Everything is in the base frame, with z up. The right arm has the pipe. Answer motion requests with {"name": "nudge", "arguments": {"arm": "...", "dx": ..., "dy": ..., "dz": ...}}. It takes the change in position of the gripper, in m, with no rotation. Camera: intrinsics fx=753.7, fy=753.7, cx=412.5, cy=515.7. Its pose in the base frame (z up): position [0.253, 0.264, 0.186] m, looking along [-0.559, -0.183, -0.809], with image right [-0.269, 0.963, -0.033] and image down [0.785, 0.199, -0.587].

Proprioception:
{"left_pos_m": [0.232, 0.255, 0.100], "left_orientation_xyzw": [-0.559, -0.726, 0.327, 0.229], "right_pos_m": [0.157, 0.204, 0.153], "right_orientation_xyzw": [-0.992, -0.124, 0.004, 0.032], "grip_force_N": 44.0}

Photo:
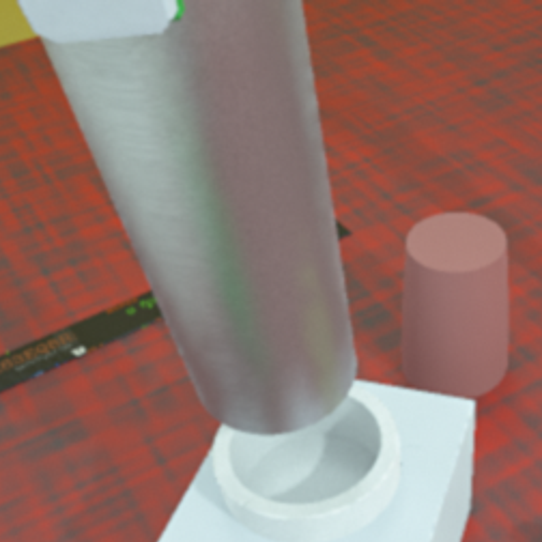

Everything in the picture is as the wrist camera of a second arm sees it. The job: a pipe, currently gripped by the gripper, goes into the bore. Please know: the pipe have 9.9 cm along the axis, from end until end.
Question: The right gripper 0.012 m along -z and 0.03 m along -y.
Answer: {"name": "nudge", "arguments": {"arm": "right", "dx": 0.000, "dy": -0.030, "dz": -0.012}}
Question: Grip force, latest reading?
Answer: 44.0 N
